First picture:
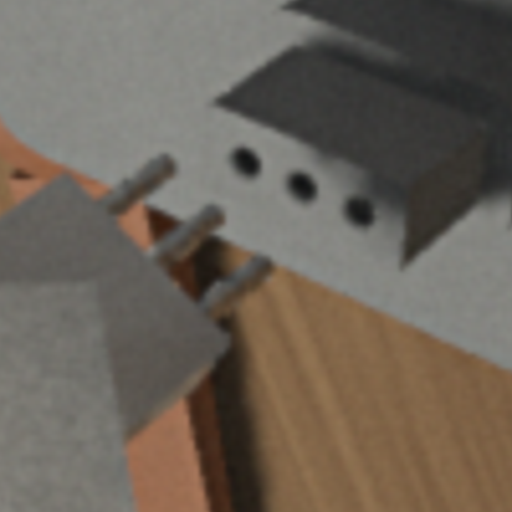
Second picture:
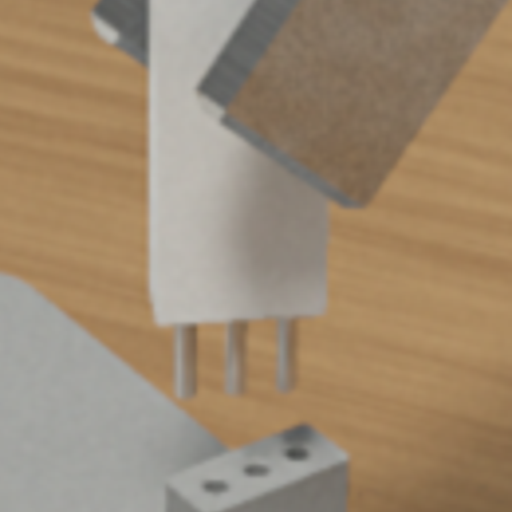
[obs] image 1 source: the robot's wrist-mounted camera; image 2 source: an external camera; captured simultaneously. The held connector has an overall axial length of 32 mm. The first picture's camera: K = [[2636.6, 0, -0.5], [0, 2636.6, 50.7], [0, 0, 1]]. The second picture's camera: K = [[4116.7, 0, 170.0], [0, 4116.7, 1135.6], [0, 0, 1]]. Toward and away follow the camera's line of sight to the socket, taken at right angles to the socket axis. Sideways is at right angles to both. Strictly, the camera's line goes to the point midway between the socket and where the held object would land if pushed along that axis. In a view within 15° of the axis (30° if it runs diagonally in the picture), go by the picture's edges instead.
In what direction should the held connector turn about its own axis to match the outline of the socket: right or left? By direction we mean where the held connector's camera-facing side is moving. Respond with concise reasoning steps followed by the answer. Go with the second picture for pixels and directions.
Across its tip, its midline runs from (176, 394) to (295, 387)
Matched to the socket, that would run from (187, 410) to (284, 371)
So it's rolled about 28° left
So: right
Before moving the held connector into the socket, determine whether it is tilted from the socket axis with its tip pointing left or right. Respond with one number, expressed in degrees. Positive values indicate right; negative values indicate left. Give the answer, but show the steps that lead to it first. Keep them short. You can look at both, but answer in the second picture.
Tip at (236, 390)
20 mm back along its center line: (239, 134)
If it were straight, that would be at (239, 134)
The difference has a component of 0.0 px left
At about 15.18 px/mm, that's 0.0 / 15.18 = 0.0 mm
Its rear end leans asin(0.0 / 20) = 0° that way
So: 0
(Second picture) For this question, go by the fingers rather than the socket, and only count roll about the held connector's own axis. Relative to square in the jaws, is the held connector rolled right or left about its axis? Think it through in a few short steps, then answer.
Across its tip, its midline runs from (176, 394) to (295, 387)
Square in the fingers, that would run from (187, 410) to (284, 371)
So it's rolled about 28° left
So: left
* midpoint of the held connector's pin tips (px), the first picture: (214, 215)
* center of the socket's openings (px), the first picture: (301, 188)
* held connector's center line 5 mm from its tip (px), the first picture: (156, 260)
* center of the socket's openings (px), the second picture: (257, 468)
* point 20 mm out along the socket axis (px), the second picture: (261, 219)
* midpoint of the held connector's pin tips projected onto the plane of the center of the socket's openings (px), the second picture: (235, 466)
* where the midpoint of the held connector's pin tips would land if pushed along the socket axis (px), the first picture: (284, 162)
